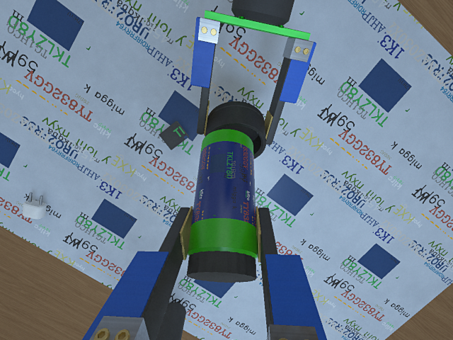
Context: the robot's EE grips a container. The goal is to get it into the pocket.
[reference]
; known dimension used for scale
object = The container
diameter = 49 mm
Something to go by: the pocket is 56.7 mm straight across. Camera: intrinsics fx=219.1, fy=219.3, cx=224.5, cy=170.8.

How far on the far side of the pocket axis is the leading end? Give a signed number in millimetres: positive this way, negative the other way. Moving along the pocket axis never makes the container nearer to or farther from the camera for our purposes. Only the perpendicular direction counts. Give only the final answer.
-21.8
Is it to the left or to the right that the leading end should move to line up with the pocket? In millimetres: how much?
right, 7.7 mm
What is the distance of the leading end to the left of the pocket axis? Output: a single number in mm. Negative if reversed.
7.7
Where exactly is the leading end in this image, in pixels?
(227, 145)
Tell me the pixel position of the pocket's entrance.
(235, 145)
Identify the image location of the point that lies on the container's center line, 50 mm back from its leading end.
(225, 192)
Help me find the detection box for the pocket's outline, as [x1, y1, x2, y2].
[209, 126, 261, 160]
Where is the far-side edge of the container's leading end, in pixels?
(227, 159)
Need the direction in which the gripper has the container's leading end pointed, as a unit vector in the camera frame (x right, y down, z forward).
[0.04, -0.83, 0.55]
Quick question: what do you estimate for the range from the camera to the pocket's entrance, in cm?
24.0 cm
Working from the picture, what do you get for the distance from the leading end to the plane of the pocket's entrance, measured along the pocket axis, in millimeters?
18.8 mm
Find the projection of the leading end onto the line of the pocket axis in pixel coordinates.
(234, 159)
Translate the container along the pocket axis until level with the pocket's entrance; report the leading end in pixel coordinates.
(228, 131)
